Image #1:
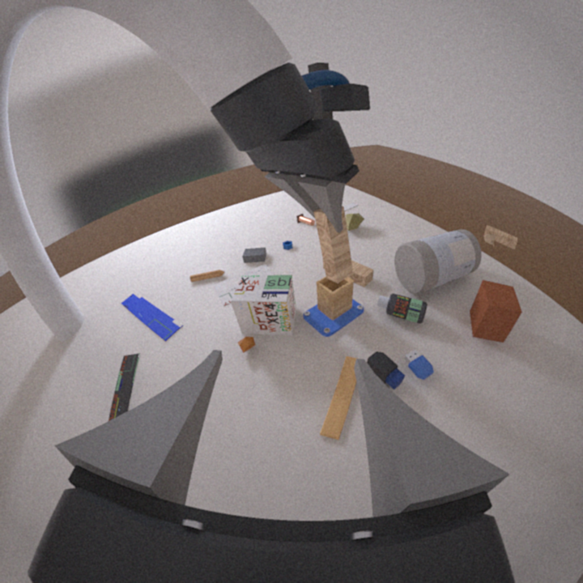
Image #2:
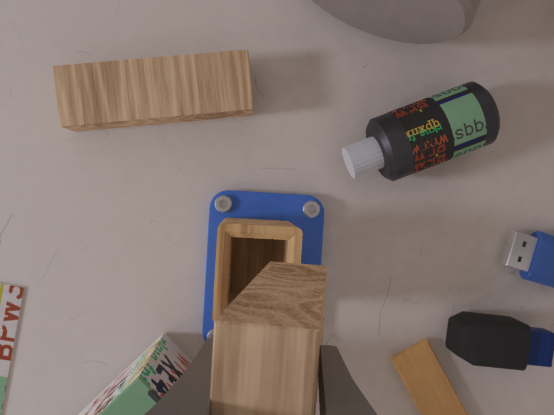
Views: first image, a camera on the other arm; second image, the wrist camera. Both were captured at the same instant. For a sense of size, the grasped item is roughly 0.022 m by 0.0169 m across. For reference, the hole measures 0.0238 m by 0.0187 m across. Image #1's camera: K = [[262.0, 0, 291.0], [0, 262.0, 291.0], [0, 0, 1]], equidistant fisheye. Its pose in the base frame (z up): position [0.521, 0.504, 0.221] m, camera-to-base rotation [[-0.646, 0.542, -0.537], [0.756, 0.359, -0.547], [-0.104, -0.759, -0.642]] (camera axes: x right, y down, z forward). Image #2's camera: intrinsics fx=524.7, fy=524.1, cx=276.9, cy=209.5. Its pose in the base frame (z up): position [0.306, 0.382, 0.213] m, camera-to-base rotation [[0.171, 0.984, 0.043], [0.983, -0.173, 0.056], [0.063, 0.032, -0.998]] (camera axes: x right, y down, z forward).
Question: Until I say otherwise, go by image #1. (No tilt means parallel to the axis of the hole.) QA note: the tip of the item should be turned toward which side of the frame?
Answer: Left
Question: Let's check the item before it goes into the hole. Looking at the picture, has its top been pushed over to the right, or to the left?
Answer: Left
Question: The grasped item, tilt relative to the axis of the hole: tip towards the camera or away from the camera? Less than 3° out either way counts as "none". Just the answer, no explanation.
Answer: Towards
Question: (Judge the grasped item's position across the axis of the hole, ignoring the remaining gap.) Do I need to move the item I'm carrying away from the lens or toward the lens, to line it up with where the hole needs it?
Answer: I need to move it away from the lens.
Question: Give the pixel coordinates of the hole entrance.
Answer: (335, 281)
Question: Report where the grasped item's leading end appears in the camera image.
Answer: (339, 276)
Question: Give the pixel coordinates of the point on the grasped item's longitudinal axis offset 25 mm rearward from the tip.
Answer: (336, 254)
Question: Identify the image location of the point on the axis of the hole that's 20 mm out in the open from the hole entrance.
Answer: (335, 266)
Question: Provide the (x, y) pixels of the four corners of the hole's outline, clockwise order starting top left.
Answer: (321, 282), (336, 273), (348, 280), (332, 290)
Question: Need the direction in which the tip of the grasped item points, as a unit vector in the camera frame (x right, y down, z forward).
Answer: [0.22, 0.82, 0.52]
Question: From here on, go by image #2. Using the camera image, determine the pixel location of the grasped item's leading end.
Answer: (296, 300)
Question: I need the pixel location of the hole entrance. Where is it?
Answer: (257, 275)
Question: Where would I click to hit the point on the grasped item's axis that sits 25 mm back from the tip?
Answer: (288, 321)
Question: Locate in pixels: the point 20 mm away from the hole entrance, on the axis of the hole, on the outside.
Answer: (259, 286)
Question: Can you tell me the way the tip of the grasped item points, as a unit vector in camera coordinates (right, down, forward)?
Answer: [0.11, -0.04, 0.99]
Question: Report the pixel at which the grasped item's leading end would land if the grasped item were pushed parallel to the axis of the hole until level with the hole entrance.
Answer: (291, 290)
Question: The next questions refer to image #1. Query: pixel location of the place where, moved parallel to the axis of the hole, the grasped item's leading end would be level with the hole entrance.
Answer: (339, 288)
